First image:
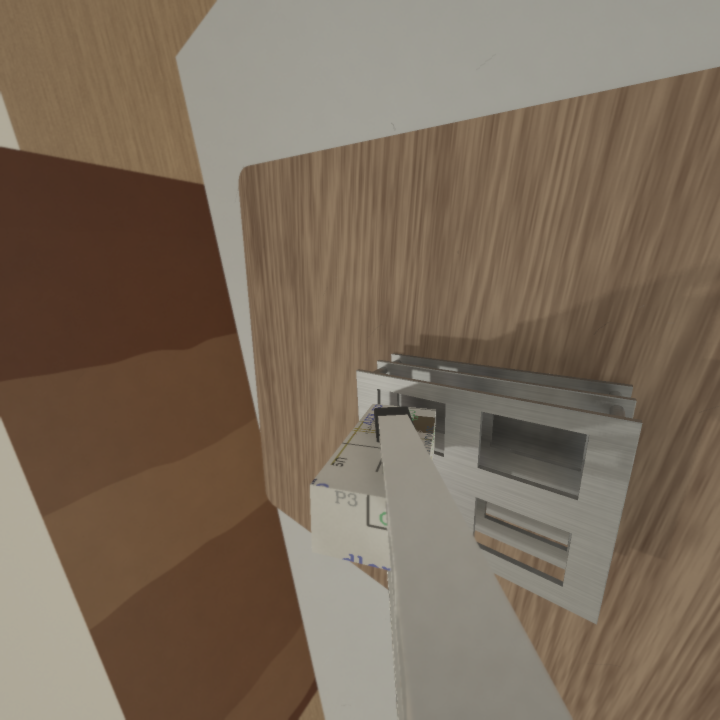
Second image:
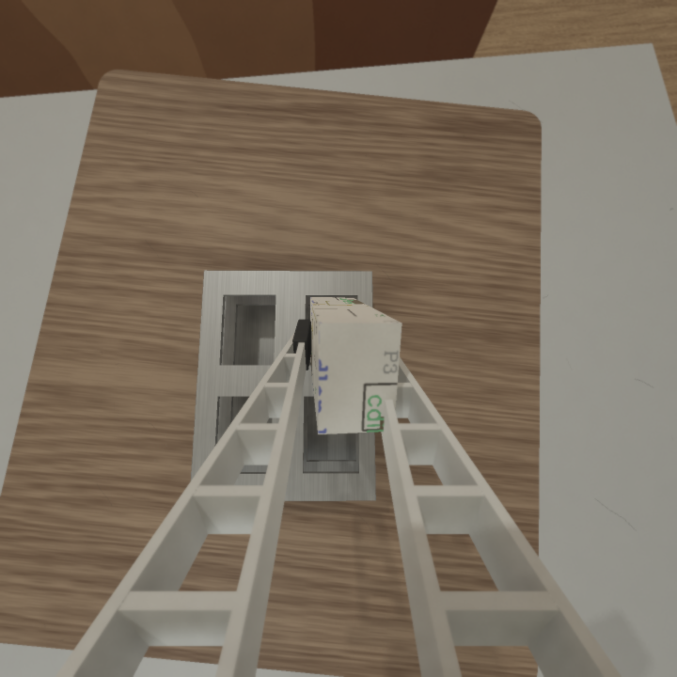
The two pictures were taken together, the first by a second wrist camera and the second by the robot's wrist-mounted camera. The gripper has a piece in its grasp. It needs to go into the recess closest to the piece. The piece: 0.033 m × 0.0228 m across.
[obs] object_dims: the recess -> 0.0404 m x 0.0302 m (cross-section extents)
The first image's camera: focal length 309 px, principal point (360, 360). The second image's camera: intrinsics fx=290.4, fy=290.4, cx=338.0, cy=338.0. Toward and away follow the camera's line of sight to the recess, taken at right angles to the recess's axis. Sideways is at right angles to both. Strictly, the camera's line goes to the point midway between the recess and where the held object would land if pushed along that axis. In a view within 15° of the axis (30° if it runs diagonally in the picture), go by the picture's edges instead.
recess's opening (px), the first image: (409, 421)
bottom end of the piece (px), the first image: (402, 427)
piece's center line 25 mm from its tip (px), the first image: (394, 448)
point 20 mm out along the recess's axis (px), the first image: (390, 437)
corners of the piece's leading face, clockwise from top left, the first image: (372, 403), (436, 409), (434, 451), (372, 443)
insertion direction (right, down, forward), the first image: [0.59, -0.25, 0.76]
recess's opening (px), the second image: (331, 329)
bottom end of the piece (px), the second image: (331, 327)
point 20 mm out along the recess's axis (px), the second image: (331, 323)
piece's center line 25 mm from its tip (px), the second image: (336, 338)
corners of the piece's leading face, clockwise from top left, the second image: (310, 297), (352, 297), (350, 356), (309, 357)
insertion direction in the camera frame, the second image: [-0.01, 0.13, 0.99]
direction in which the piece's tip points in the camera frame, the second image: [-0.13, -0.23, 0.97]
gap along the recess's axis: 7.2 mm
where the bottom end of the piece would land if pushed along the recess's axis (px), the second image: (331, 330)
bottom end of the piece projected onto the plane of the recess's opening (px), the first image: (409, 421)
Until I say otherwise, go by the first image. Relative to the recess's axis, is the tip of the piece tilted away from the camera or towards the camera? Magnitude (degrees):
19 deg away
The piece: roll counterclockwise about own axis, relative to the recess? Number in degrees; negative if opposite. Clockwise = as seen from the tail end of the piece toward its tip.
0
